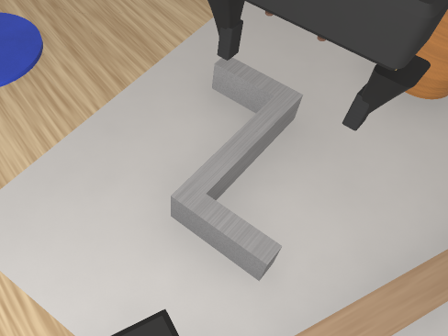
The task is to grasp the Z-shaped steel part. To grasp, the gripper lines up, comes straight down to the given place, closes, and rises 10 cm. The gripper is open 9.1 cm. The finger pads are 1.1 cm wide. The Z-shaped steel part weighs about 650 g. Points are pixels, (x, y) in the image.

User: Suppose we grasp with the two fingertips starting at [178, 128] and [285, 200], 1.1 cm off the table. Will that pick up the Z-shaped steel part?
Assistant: Yes
